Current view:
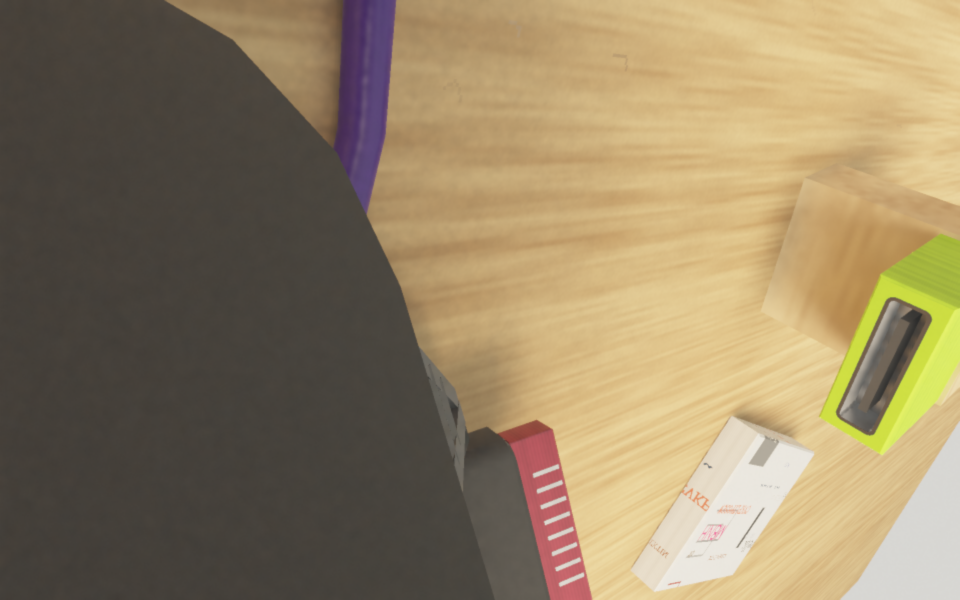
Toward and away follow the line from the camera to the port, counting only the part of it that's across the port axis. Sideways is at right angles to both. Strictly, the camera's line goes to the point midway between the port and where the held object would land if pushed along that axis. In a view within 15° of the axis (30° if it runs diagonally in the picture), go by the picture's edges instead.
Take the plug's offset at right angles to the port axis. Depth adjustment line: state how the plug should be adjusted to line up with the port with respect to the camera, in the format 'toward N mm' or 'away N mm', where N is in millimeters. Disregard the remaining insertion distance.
toward 4 mm
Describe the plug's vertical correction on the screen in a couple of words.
Move it down
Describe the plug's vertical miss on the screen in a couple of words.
Too far up
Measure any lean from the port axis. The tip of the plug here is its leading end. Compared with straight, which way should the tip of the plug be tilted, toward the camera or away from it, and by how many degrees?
Away from the camera, 12°
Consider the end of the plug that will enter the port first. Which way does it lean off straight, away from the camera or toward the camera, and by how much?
Toward the camera, 12°
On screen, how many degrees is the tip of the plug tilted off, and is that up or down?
13°, down
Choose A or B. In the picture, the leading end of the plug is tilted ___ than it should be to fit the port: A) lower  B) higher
A
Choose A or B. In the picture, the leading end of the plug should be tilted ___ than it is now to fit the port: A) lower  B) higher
B
